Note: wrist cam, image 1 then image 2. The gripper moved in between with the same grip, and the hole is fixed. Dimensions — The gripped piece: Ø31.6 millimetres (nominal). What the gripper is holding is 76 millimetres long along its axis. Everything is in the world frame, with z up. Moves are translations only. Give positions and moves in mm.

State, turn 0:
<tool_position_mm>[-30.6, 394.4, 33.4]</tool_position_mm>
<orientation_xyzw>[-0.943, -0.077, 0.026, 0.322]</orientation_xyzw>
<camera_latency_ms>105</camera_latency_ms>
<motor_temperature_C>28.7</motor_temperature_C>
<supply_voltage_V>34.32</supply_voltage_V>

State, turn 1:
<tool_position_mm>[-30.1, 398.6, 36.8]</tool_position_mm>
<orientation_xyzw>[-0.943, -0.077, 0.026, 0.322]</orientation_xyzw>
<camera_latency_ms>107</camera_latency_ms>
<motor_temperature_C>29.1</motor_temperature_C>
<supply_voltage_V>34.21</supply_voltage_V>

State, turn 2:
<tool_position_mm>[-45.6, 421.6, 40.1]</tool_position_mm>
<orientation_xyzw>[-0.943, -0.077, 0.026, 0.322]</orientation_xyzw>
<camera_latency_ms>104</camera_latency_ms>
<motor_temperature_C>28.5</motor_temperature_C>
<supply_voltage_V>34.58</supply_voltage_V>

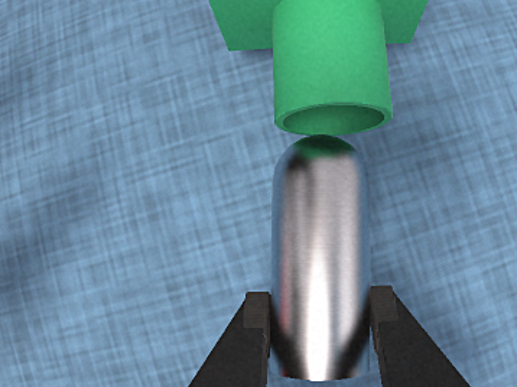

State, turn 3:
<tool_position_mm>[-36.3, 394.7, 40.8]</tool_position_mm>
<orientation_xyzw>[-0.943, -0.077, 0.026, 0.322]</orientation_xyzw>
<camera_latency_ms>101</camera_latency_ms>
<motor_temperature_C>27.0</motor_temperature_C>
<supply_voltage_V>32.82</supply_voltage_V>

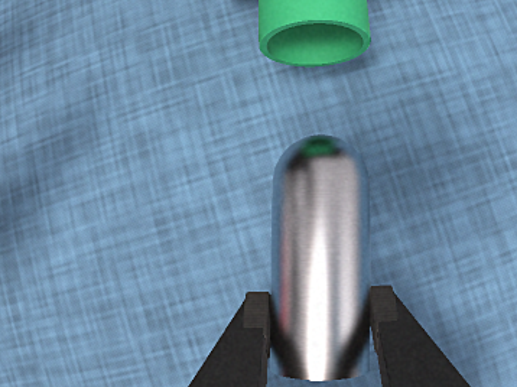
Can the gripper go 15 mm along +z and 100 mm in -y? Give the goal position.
[-36.3, 294.7, 55.8]
